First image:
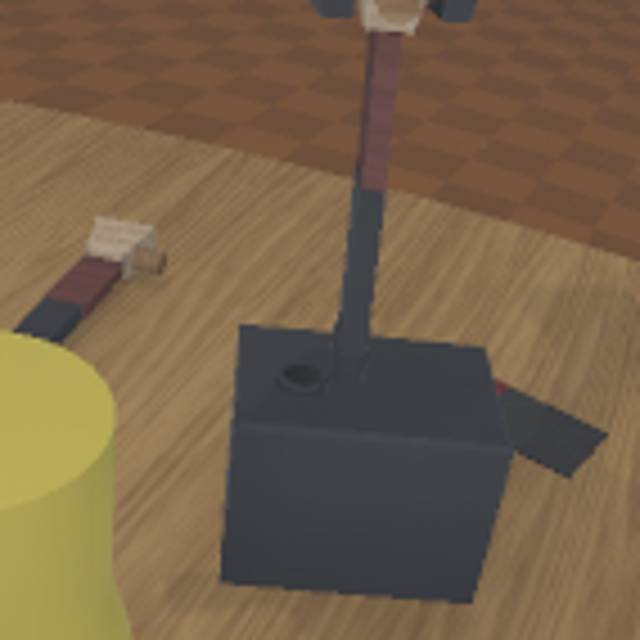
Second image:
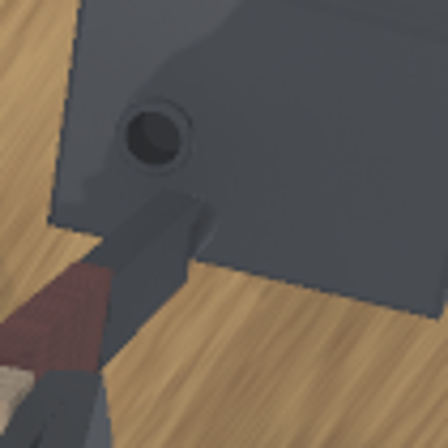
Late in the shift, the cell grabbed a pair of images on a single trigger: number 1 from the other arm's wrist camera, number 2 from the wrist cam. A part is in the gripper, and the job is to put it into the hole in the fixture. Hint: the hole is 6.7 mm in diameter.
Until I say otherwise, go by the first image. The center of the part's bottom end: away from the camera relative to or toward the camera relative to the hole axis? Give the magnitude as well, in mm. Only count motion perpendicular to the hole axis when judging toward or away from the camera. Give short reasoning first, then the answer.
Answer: The first image: tip at (346, 376), hole at (302, 374)
The second image: tip at (192, 218), hole at (153, 138)
Let g be the gap along the axis, d the offset away from the first image's camera, and s the offset to the right in the first image
s ≈ 8.0 mm
In the first image it looks 0.8 mm out along the axis: 0.84 g + 0.54 d - 0.01 s = 0.8
In the second image it looks 2.6 mm out along the axis: 0.36 g - 0.79 d - 0.5 s = 2.6
Solving: g = 5.0 mm, d = -6.1 mm
Final answer: Toward, 6.1 mm

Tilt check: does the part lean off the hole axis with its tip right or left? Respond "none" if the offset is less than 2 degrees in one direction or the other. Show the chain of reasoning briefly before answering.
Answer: Tip at (346, 376)
50 mm back along its center line: (377, 108)
If it were straight, that would be at (382, 109)
The difference has a component of 5.1 px left
At about 6.42 px/mm, that's 5.1 / 6.42 = 0.8 mm
Its rear end leans asin(0.8 / 50) = 1° that way, so its tip points right
Final answer: none

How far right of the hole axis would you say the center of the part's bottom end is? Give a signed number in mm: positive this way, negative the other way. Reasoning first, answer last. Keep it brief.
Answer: Tip at (346, 376), hole at (302, 374)
Gap along the axis ≈ 4.9 mm
Pushed straight in, it lands at (343, 399)
Its miss has a component of 44.1 px right
Scale that way ≈ 5.52 px/mm
Offset = 44.1 / 5.52 = 8.0 mm
Final answer: 8.0

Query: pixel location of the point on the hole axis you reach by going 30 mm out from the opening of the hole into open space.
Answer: (319, 227)

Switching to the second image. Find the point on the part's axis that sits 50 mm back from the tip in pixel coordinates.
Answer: (43, 359)

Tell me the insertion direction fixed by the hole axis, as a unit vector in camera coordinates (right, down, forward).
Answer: [0.00, -0.32, 0.95]

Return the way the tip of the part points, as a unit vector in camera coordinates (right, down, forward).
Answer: [0.01, -0.31, 0.95]

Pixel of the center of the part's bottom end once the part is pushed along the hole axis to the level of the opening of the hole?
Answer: (203, 207)

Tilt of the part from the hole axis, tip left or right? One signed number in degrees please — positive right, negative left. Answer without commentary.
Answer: 1
